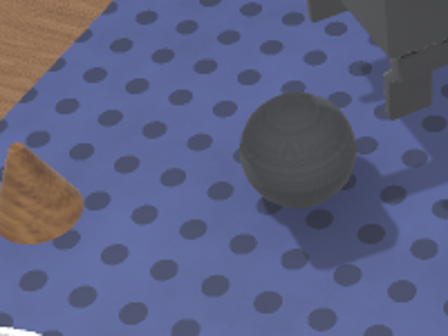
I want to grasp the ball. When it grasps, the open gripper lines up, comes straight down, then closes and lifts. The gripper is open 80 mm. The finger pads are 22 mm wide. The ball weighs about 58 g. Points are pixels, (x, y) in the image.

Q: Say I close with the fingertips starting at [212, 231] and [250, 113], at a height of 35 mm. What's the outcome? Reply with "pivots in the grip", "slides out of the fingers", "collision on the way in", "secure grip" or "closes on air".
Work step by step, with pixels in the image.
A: Way in: a finger hits the ball at [270, 100].
Answer: collision on the way in
